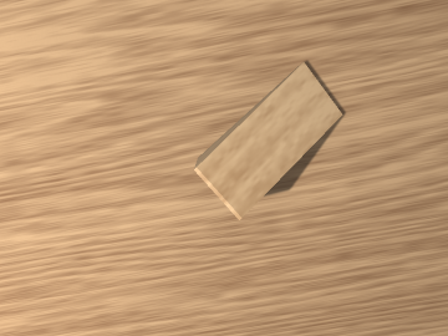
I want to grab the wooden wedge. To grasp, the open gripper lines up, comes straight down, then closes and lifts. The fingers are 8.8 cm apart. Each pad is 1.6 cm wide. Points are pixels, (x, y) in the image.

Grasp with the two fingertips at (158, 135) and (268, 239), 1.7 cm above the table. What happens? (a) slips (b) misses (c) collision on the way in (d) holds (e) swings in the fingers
d
